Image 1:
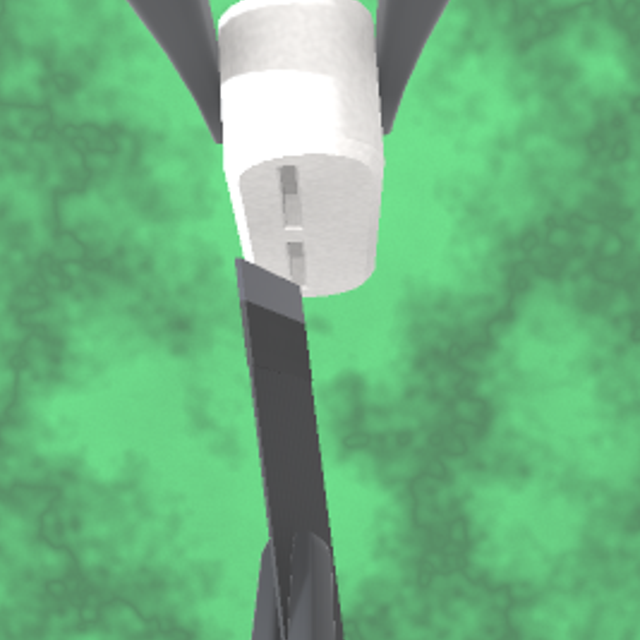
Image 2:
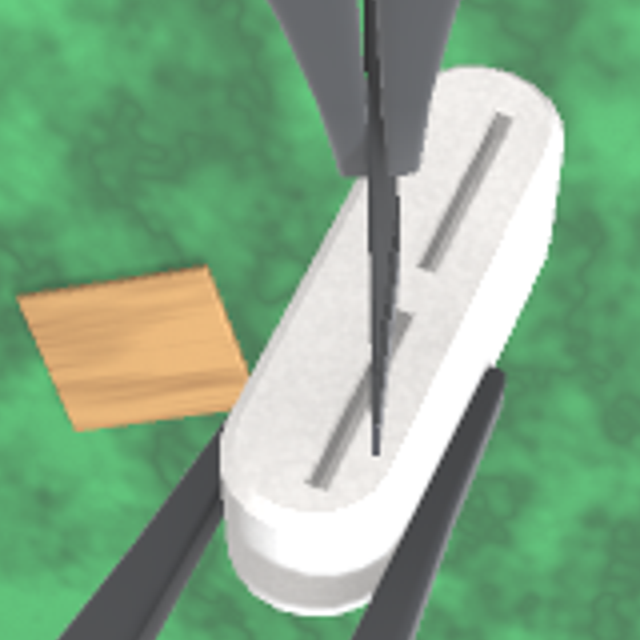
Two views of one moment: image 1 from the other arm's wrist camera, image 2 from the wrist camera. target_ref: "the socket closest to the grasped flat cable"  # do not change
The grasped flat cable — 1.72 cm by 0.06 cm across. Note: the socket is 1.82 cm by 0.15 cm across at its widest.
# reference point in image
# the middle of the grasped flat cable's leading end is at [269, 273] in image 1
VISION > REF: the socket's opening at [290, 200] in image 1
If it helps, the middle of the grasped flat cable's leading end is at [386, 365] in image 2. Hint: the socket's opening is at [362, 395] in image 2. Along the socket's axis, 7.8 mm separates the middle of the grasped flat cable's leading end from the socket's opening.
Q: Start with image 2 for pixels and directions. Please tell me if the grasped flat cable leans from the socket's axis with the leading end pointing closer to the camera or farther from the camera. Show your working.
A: Leading end at [386, 365]
20 mm back along its center line: [383, 191]
If it were straight, that would be at [391, 213]
The difference has a component of 23.1 px farther from the camera
At about 11.57 px/mm, that's 23.1 / 11.57 = 2.0 mm
Its rear end leans asin(2.0 / 20) = 6° that way, so its leading end points closer to the camera
Final answer: Closer
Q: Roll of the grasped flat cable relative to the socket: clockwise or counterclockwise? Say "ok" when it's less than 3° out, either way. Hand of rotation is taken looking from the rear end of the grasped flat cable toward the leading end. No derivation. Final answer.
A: Counterclockwise
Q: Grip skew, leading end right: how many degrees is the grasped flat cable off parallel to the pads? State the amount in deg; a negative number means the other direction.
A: -2
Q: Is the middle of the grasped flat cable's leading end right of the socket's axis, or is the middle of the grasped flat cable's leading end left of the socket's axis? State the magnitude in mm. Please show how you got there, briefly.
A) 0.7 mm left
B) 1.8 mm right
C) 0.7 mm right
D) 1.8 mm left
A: Leading end at [386, 365], socket at [362, 395]
Gap along the axis ≈ 7.8 mm
Pushed straight in, it lands at [384, 417]
Its miss has a component of 22.8 px right
Scale that way ≈ 12.4 px/mm
Offset = 22.8 / 12.4 = 1.8 mm
Final answer: B
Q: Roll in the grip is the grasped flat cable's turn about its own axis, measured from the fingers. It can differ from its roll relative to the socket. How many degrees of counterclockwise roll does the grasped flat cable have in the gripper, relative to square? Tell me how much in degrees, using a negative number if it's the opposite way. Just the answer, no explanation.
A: -9
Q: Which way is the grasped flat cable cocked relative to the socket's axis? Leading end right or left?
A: Right
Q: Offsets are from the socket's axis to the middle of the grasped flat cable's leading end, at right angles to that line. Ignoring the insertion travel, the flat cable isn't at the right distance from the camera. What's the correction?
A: Move it farther from the camera.
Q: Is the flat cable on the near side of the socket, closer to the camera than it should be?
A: Yes
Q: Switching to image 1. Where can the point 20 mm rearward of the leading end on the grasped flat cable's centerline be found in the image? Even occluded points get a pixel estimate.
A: [294, 477]
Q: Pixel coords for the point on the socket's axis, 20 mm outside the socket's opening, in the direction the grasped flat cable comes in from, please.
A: [302, 395]
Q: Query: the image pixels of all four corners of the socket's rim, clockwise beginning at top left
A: [279, 167], [295, 166], [300, 228], [286, 229]
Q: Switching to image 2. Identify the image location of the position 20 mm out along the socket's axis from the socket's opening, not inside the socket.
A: [364, 253]
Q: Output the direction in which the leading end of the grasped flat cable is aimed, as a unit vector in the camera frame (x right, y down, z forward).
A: [-0.07, 0.57, 0.82]
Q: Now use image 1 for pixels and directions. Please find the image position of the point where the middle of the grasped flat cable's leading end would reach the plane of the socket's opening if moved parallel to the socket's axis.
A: [265, 197]
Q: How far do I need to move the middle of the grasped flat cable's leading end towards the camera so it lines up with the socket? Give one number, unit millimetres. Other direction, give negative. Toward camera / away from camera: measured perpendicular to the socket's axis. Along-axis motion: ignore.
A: -1.1
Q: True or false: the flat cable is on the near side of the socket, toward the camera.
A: True
